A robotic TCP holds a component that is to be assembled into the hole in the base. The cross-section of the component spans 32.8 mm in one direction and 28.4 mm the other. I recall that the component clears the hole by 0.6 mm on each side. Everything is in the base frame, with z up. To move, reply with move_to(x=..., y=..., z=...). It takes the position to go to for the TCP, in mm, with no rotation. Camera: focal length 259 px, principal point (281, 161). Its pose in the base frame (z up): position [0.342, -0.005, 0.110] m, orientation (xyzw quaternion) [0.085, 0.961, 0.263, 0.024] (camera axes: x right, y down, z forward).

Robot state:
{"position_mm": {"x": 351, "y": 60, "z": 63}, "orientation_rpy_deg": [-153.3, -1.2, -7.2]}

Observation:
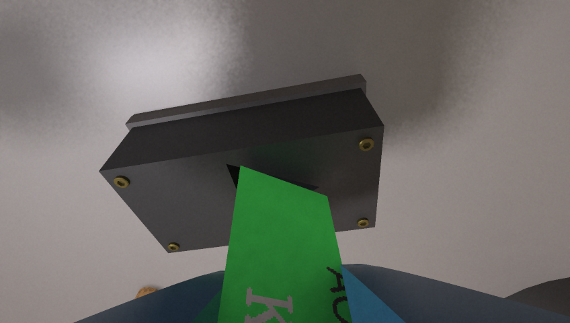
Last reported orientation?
[-153.3, -1.2, -7.2]

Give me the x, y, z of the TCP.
{"x": 351, "y": 60, "z": 63}
